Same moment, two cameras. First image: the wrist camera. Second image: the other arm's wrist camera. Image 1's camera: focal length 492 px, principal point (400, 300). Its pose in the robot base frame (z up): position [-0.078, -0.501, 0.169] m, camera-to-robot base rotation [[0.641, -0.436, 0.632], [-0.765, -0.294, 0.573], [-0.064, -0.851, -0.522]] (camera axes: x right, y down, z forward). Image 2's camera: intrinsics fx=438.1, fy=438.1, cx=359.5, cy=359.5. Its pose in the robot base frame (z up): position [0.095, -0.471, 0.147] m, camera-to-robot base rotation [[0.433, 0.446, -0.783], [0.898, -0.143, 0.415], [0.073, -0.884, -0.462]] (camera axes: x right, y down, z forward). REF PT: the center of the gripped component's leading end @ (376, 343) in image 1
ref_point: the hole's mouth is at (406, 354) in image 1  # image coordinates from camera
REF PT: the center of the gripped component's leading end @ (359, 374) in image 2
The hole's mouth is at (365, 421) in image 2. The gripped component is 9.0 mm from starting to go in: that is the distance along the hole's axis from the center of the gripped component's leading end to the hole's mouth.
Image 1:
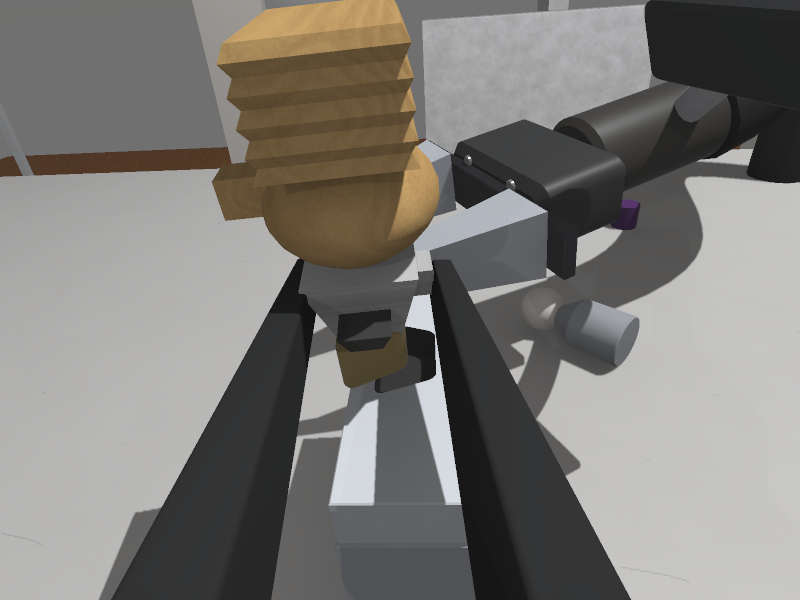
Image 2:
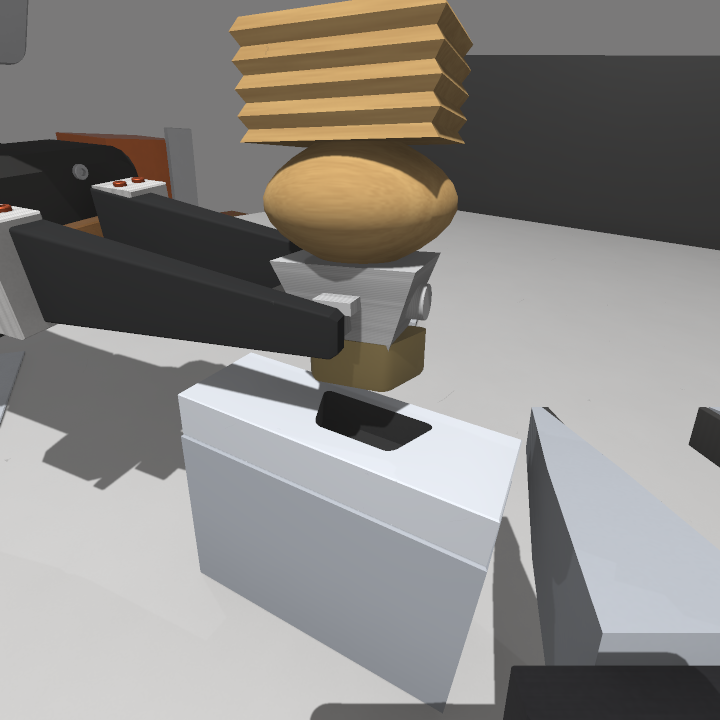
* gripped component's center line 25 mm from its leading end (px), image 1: (364, 269)
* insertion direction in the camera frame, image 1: [0.06, 0.85, 0.52]
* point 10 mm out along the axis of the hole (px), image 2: (368, 390)
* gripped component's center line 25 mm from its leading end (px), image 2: (358, 287)
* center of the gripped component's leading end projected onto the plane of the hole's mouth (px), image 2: (357, 401)
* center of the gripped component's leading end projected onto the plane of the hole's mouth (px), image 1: (379, 368)
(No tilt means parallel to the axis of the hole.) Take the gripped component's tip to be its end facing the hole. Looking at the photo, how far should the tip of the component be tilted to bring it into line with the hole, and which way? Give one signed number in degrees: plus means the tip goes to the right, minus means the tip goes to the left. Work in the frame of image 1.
-2°
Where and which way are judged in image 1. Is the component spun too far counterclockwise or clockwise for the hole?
Counterclockwise
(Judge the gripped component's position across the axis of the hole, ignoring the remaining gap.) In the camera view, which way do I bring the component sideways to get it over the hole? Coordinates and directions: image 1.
To the right
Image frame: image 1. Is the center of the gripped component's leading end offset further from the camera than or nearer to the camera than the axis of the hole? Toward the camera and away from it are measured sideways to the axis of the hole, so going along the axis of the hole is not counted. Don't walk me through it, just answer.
nearer
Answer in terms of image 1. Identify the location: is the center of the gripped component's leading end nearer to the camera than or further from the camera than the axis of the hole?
nearer
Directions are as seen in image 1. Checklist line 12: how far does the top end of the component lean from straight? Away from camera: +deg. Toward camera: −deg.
-5°
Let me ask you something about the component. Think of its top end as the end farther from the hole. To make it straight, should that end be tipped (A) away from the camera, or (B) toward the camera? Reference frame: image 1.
A
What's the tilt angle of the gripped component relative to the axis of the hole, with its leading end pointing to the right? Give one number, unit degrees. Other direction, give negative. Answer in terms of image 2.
5
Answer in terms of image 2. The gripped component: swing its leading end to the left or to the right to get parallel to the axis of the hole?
left
